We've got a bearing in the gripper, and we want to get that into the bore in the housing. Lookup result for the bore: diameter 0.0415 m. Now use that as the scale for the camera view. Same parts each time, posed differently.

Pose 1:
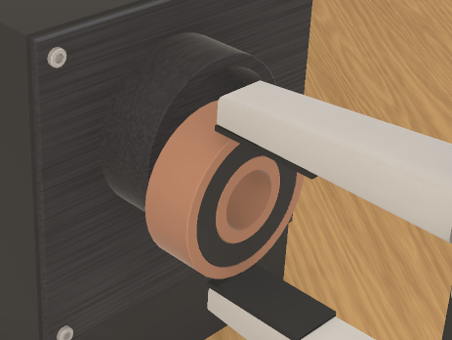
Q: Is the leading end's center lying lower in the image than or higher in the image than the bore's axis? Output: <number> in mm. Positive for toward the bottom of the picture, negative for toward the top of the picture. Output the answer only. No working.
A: 8
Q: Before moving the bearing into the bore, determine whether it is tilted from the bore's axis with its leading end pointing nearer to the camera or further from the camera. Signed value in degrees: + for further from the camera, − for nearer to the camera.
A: 0
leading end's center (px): (207, 177)

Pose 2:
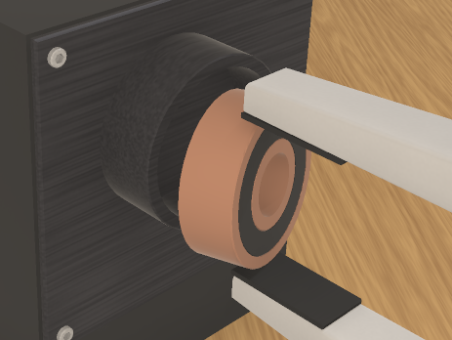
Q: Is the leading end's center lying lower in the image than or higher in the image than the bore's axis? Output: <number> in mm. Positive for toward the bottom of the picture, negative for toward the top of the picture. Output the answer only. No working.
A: 5
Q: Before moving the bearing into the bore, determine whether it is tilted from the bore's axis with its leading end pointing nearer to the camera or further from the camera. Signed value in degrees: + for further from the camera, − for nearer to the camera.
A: -9
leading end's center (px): (223, 171)

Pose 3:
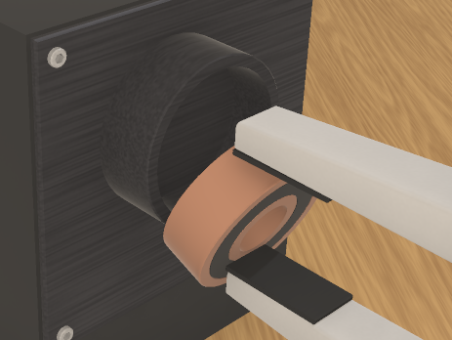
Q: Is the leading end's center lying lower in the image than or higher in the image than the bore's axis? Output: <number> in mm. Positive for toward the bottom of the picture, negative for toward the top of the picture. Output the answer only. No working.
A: 9
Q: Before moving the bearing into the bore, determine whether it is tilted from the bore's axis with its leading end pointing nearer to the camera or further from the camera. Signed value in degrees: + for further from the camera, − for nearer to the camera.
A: -14
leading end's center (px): (226, 190)

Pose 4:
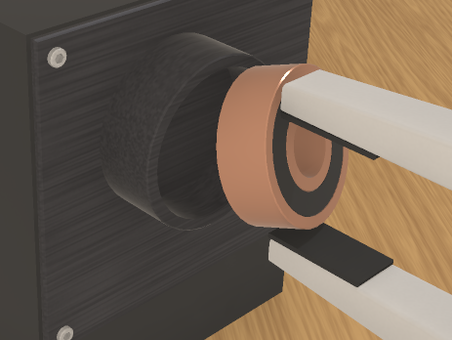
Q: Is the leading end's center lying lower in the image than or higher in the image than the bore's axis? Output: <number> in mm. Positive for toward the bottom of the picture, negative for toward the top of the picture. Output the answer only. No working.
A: -5
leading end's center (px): (262, 146)

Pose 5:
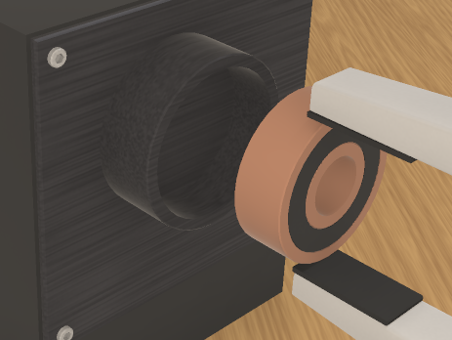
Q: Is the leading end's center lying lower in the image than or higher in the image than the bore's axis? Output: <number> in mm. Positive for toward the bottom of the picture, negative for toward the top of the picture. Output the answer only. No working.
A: -4
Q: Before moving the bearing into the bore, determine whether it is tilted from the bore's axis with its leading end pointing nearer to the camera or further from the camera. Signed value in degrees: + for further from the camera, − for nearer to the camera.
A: 0
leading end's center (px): (291, 164)

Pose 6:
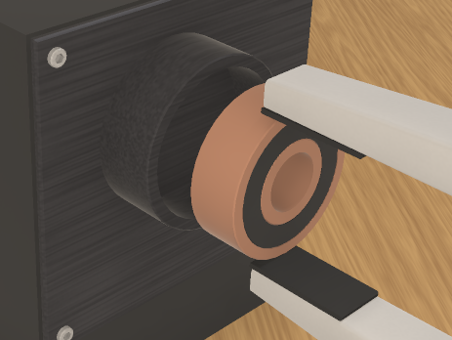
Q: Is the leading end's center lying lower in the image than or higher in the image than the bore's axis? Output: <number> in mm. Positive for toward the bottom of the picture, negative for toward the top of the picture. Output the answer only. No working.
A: 0
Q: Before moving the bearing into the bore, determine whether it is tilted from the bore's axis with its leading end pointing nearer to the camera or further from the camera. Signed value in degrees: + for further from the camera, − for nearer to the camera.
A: 0
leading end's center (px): (249, 160)
